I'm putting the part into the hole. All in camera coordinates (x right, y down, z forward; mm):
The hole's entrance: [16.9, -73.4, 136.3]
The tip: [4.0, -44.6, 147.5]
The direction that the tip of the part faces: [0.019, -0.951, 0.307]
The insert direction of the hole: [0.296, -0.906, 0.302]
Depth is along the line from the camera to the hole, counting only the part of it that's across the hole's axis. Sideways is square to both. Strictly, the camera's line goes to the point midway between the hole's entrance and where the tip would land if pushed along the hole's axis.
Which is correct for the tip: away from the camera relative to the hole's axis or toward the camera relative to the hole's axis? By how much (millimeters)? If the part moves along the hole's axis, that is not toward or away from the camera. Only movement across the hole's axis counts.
away, 20.3 mm
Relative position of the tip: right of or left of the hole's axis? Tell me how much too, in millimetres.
left, 1.8 mm
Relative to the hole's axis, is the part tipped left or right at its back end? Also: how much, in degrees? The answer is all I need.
right, 16.0°
